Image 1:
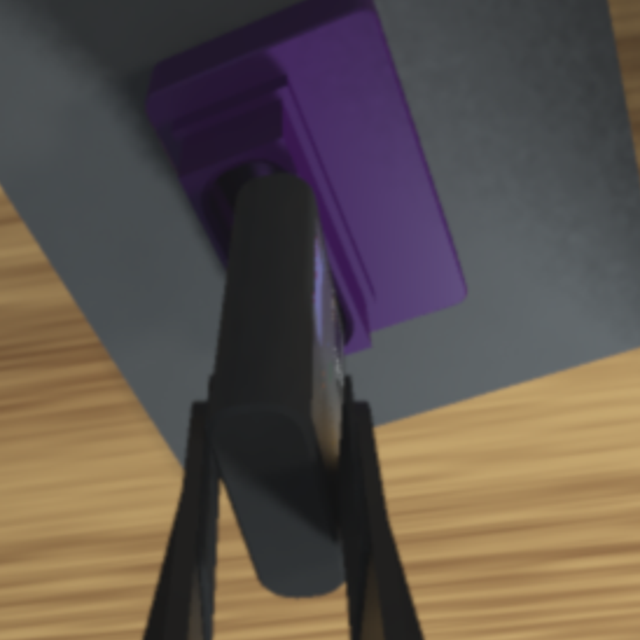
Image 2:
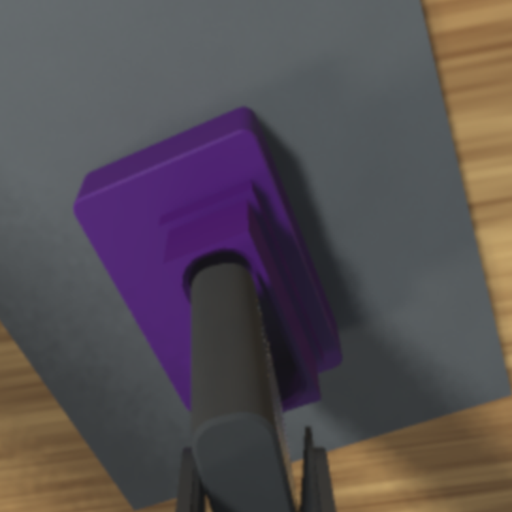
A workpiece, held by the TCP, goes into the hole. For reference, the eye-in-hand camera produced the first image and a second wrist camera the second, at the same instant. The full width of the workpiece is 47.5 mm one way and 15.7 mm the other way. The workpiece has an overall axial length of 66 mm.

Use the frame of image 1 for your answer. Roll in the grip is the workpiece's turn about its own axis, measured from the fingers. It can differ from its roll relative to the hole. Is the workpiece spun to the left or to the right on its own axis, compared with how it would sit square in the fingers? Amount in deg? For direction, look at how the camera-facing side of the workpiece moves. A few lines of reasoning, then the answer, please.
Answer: Across its leading end, its midline runs from (260, 276) to (325, 267)
Square in the fingers, that would run from (260, 271) to (326, 272)
So it's rolled about 12° to the left
Answer: 12° left
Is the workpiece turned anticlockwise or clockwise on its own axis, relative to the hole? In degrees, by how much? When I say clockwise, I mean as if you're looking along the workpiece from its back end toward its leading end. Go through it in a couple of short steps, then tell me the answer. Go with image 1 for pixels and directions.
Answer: Across its leading end, its midline runs from (260, 276) to (325, 267)
Matched to the hole, that would run from (262, 281) to (324, 262)
So it's rolled about 10° clockwise
Answer: 10° clockwise
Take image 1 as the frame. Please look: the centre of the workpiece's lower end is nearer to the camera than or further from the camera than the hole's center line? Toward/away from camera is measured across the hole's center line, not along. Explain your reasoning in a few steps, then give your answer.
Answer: Image 1: leading end at (293, 271), hole at (281, 268)
Image 2: leading end at (238, 347), hole at (247, 336)
Let g be the gap along the axis, d the offset away from image 1's camera, and s the offset to the right in image 1
s ≈ 2.5 mm
In image 1 it looks 0.9 mm out along the axis: 0.53 g + 0.85 d - 0.01 s = 0.9
In image 2 it looks 2.7 mm out along the axis: 0.53 g - 0.85 d + 0.02 s = 2.7
Solving: g = 3.4 mm, d = -1.0 mm
Answer: Nearer
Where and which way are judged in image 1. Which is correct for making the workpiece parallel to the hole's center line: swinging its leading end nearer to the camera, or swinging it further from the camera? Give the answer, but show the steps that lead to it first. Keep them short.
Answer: If it were straight, the workpiece would be seen about 32° from end-on
It's seen about 36° from end-on
Its back end leans 36 - 32 = 4° further from the camera, so its leading end points nearer to the camera
Answer: Further
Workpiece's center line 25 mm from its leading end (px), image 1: (289, 349)
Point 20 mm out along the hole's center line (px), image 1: (282, 322)
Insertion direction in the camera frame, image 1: [0.00, -0.65, 0.76]
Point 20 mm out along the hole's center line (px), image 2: (248, 380)
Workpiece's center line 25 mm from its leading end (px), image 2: (243, 399)
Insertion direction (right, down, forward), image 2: [0.00, -0.65, 0.76]
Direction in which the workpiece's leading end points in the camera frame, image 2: [-0.05, -0.60, 0.80]
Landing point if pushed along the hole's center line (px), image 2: (238, 340)
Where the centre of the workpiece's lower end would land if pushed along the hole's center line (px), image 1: (292, 263)
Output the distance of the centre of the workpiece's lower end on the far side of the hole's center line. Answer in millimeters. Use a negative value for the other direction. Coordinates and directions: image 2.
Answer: 1.1
